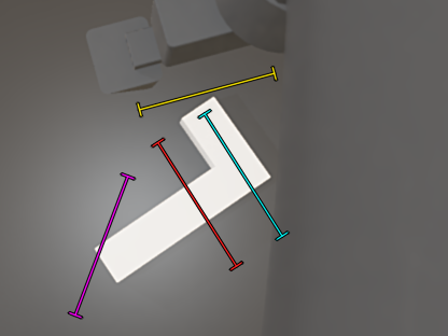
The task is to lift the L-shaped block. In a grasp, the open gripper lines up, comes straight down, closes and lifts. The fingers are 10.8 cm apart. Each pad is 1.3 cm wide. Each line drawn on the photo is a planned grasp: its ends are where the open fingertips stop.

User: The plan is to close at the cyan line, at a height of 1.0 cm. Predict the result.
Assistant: A finger hits the L-shaped block on the way in.
